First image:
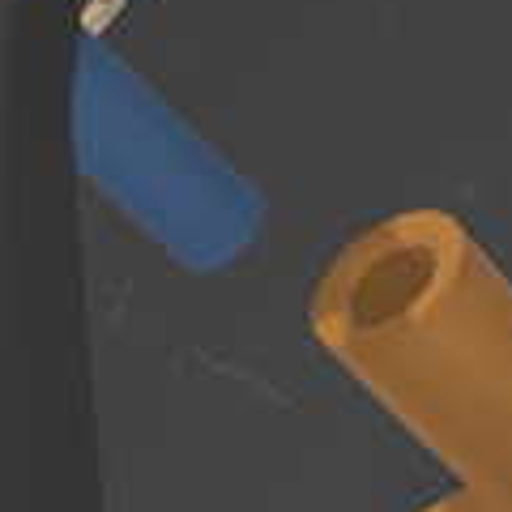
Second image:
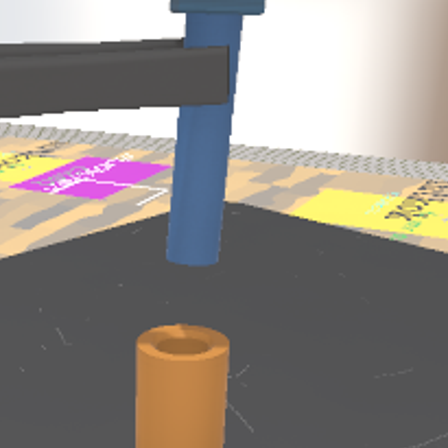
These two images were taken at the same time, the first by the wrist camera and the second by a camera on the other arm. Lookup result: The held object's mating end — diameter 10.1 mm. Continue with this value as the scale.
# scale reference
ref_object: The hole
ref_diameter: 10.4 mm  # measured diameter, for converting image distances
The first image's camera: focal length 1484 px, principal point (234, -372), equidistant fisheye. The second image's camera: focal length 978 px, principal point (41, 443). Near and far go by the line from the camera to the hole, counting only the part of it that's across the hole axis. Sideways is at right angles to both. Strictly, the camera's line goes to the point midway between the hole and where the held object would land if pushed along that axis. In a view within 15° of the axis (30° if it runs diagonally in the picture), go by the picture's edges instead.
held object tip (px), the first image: (227, 233)
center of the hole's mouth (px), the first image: (385, 278)
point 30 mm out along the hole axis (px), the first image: (203, 74)
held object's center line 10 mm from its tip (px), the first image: (156, 168)
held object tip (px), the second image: (191, 259)
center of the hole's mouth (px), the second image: (182, 342)
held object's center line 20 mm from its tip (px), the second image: (201, 153)
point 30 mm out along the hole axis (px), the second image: (188, 187)
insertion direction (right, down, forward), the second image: [0.04, 0.88, 0.48]
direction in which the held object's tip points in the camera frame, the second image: [-0.03, 0.91, 0.40]
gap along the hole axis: 1.35 cm
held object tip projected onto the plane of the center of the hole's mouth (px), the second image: (189, 324)
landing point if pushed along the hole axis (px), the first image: (307, 317)
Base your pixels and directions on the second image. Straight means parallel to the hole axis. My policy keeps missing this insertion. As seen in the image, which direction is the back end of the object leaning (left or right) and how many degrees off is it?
Right, 3.0 degrees
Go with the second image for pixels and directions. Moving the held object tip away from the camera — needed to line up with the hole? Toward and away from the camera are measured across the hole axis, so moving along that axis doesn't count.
no
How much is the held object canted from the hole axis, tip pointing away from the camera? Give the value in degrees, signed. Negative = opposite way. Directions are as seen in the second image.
-5.4
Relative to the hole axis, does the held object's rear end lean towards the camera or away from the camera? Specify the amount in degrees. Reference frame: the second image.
5.4° away
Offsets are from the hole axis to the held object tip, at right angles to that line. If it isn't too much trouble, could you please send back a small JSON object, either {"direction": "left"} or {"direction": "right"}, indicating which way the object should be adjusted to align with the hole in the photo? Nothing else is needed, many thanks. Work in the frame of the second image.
{"direction": "left"}
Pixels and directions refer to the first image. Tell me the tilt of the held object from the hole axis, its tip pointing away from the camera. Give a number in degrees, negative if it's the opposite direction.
-4.7
